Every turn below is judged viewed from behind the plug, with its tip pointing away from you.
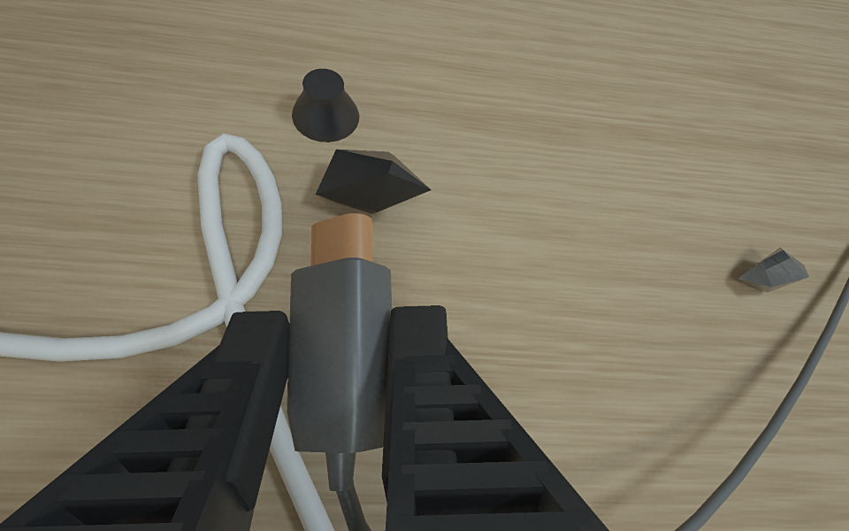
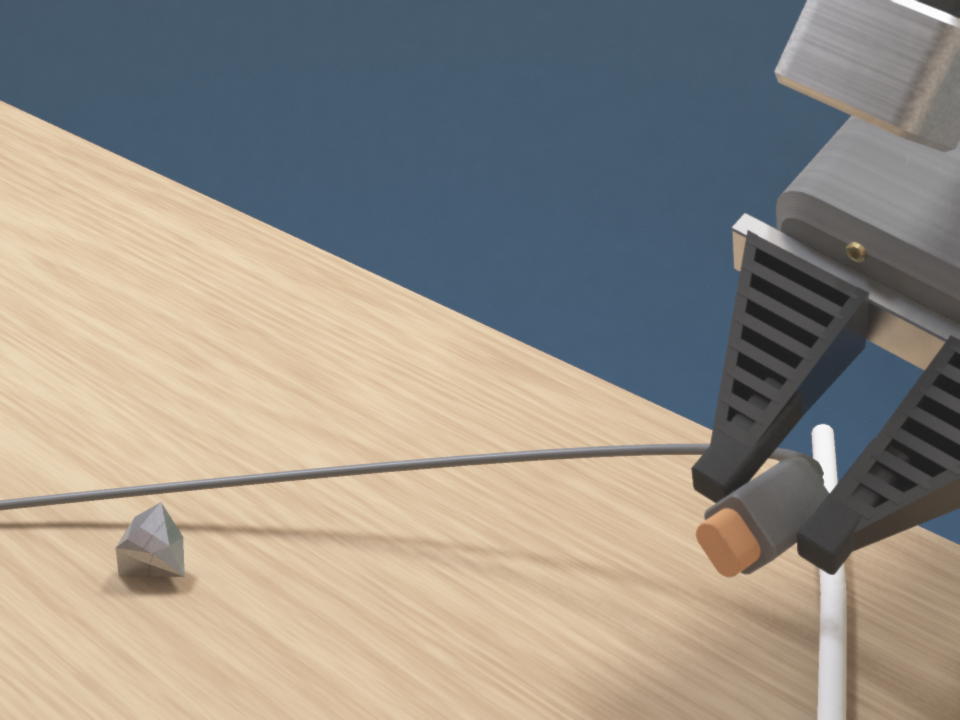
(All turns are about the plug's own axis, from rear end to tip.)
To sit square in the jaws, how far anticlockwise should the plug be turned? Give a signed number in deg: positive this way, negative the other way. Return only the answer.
-30.0

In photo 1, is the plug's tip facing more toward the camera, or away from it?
Away
